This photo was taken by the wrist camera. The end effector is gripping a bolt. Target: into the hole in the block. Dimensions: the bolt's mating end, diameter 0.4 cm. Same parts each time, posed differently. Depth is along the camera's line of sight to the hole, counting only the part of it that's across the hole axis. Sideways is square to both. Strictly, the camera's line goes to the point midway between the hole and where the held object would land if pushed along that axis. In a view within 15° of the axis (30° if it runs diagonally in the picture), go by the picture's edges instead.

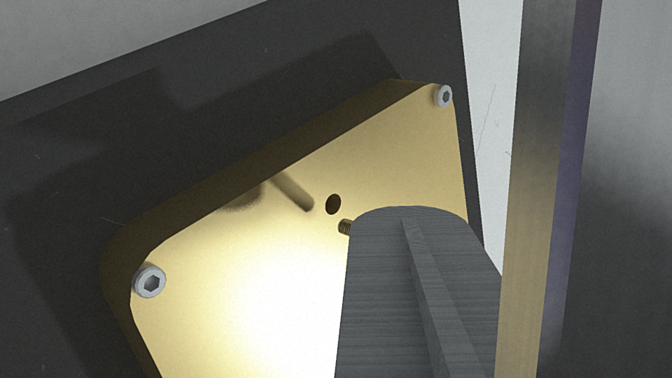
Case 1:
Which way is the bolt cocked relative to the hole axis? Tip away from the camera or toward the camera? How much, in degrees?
away, 1.8°
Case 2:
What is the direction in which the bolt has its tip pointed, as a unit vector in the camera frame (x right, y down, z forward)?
[-0.67, -0.19, 0.72]

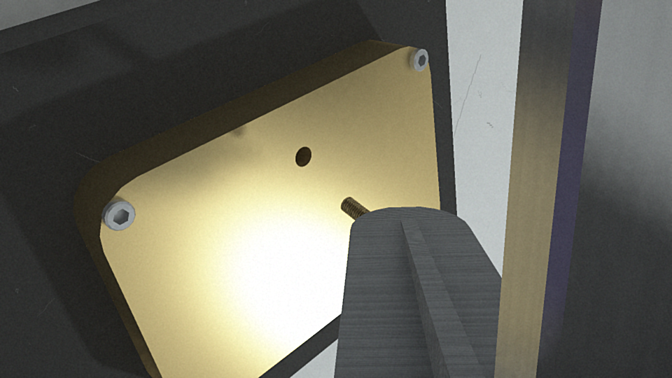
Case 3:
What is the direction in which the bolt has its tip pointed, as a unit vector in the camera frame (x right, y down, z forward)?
[-0.62, -0.47, 0.64]

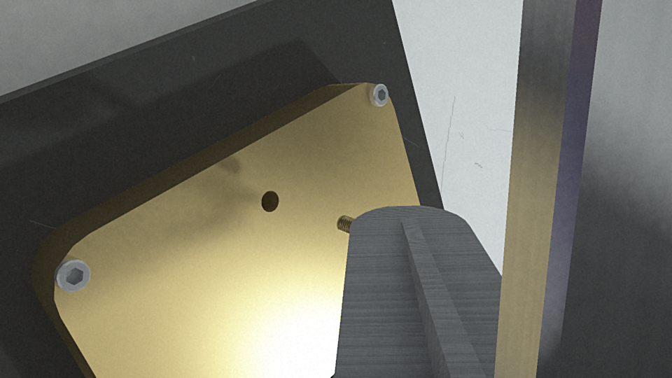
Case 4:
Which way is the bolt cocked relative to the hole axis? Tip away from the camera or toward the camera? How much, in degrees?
toward, 3.5°
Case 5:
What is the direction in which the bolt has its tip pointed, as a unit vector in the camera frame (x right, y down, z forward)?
[-0.68, -0.23, 0.69]

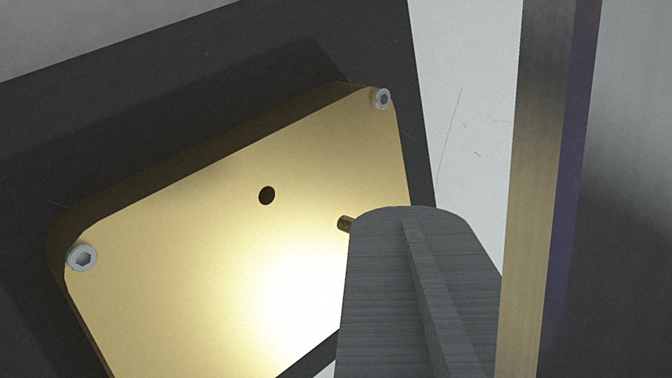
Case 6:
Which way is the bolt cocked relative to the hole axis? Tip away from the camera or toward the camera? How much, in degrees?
toward, 2.6°
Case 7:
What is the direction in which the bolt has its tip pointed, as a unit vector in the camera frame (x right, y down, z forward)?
[-0.68, -0.23, 0.69]

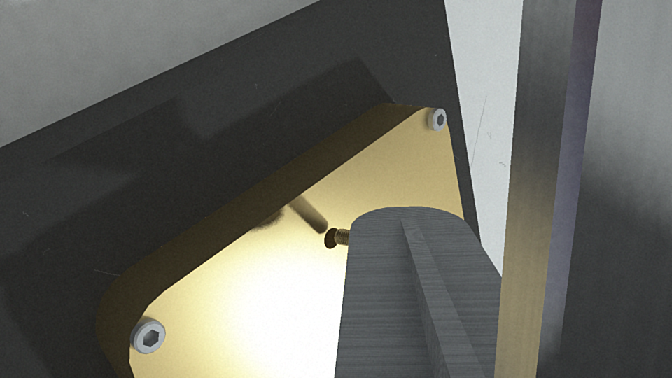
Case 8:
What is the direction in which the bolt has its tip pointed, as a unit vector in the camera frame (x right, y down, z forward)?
[-0.73, -0.07, 0.68]

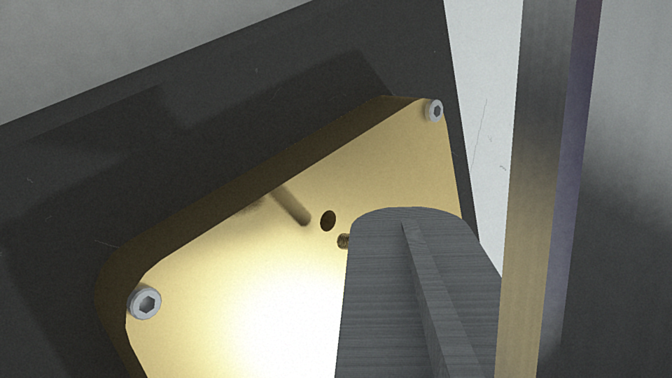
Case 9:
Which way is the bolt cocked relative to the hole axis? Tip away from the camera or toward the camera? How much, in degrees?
away, 3.4°
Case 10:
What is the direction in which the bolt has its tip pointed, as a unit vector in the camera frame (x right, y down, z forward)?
[-0.69, -0.01, 0.73]

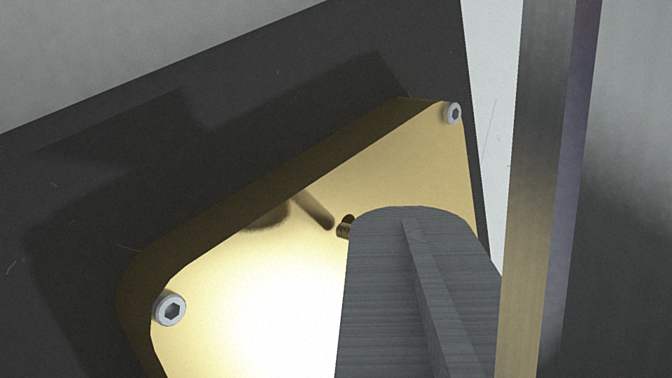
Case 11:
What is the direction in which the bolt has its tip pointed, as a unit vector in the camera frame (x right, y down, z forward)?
[-0.71, -0.14, 0.69]
